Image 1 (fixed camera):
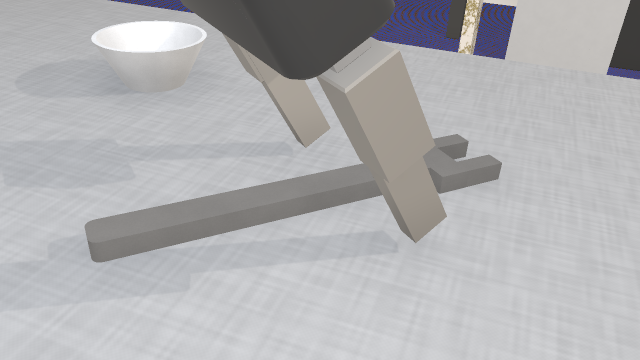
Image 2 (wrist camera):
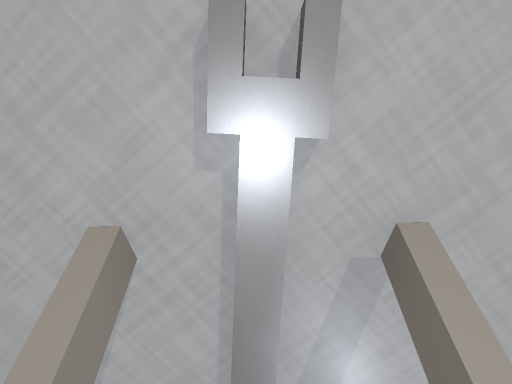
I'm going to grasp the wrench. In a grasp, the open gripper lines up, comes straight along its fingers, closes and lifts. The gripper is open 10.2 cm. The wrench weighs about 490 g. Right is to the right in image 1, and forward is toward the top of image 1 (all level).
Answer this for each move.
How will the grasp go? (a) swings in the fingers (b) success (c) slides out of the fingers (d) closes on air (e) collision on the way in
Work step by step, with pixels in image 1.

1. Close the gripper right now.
Open fingertips: (318, 138) and (416, 218)
Their height above the table: 1.1 cm
Way in: clear.
The fingers overlap it by 0.7 cm from their tips.
Width at the pads: 2.0 cm
Once gripped, the pads press on it about 5° from head-on.
Weight: about 490 g
Center of mass: (330, 188)
The pads can hold that.
Answer: b
